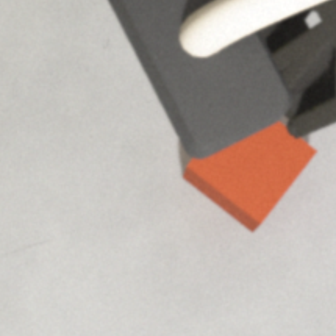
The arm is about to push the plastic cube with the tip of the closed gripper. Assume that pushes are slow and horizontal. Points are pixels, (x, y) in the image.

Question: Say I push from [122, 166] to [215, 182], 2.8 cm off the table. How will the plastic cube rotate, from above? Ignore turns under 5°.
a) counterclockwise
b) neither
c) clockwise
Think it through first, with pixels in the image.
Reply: In the image, it goes mostly right.
The center of mass is at [248, 164].
The push's line passes below the center of mass.
Pushing right, below the center of mass, turns it counterclockwise.
Answer: a
